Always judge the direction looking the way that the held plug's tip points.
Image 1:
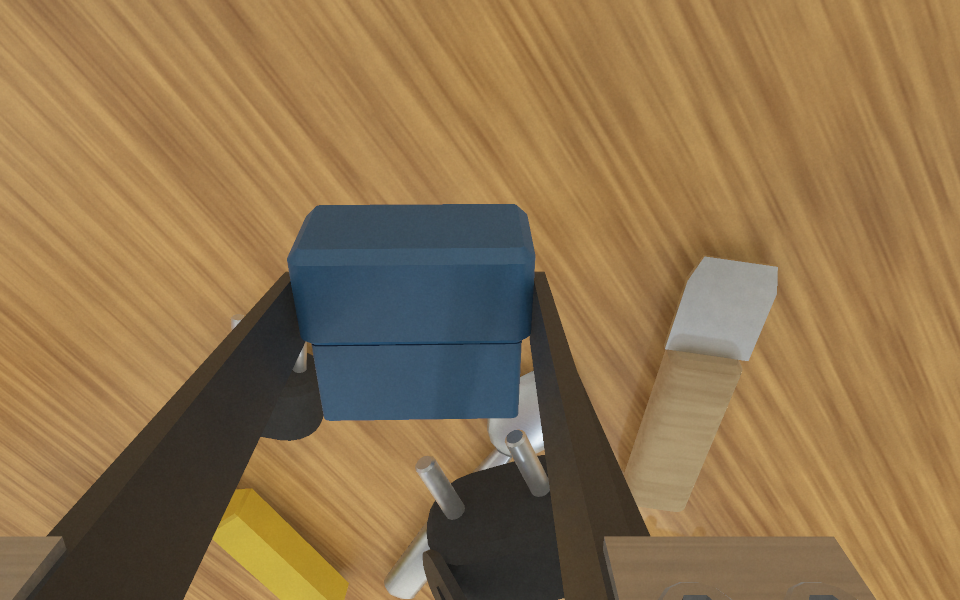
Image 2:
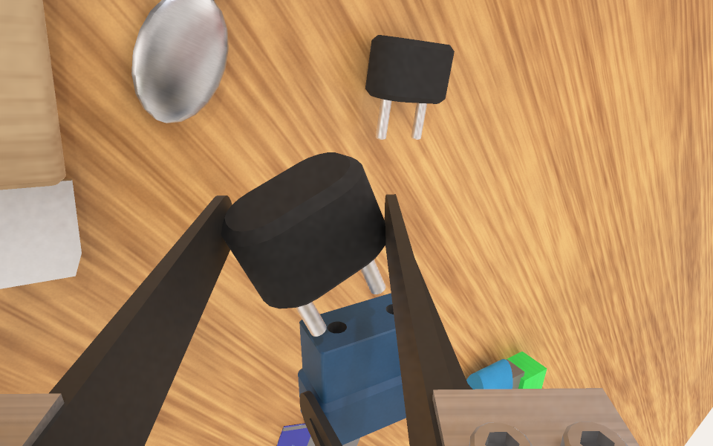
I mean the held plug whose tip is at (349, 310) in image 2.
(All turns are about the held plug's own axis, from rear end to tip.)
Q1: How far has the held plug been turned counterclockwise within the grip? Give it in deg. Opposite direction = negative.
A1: 29
